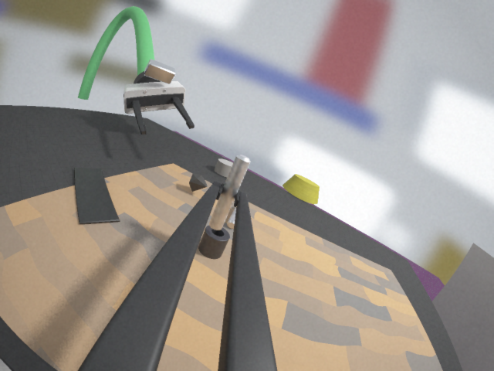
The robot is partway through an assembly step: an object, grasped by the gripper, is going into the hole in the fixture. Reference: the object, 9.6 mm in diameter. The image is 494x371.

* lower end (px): [214, 227]
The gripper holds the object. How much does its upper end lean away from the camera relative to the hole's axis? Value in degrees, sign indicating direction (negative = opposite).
0
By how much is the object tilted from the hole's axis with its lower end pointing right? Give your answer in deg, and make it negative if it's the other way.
0
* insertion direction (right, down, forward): [-0.39, 0.88, 0.28]
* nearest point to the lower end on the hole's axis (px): [220, 225]
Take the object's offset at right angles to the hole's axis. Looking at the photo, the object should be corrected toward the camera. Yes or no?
No
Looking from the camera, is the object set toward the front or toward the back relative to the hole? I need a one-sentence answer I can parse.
It is set toward the front.
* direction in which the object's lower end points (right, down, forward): [-0.39, 0.88, 0.28]
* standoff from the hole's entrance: 6.4 mm
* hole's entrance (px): [217, 232]
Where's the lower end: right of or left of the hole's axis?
left
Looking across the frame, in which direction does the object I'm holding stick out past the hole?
To the left.
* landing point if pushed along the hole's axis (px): [211, 234]
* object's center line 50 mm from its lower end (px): [242, 161]
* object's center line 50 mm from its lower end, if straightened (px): [242, 161]
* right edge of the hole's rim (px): [224, 234]
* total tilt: 0°
